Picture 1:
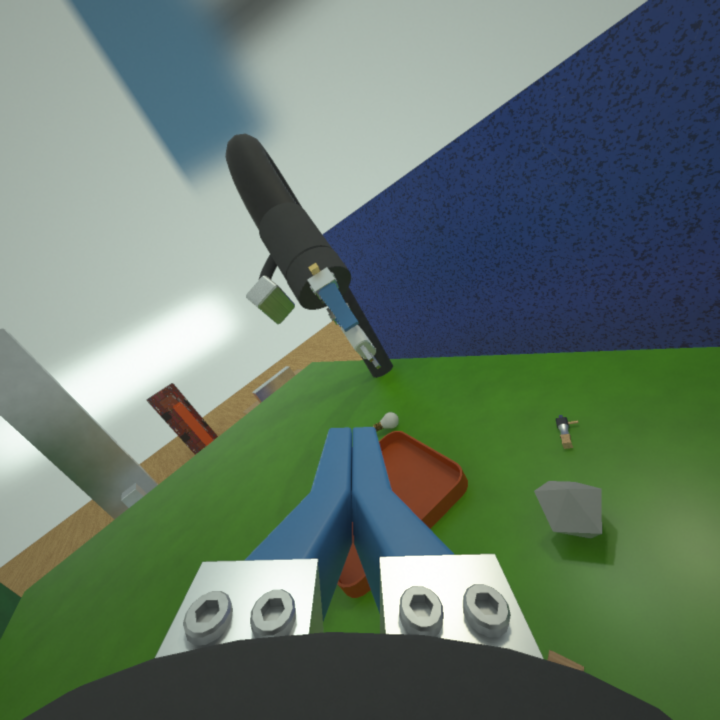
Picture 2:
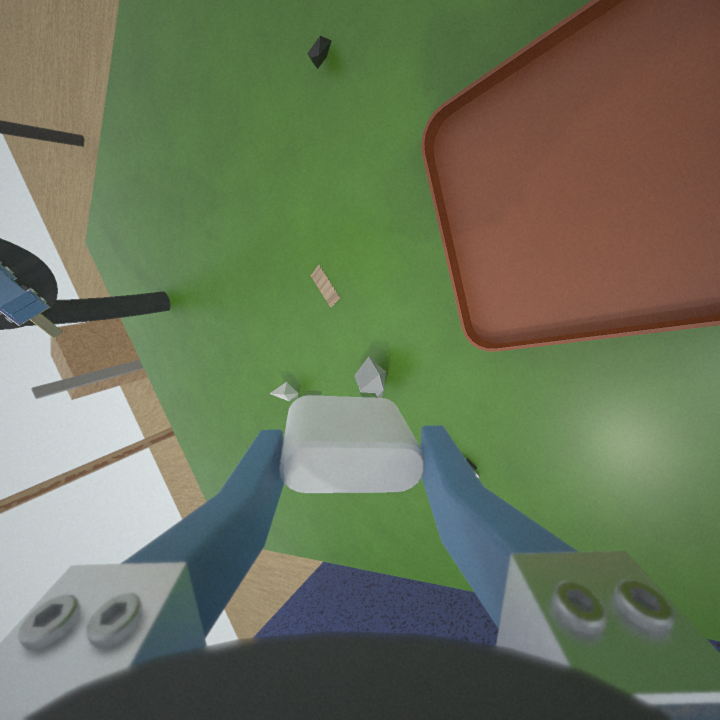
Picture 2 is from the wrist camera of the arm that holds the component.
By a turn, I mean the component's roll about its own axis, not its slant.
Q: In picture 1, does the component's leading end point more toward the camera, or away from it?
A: Toward

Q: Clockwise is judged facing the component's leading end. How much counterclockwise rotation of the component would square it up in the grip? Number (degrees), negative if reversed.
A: -7

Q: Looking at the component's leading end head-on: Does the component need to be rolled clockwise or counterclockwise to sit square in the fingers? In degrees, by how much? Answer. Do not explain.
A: 7° clockwise
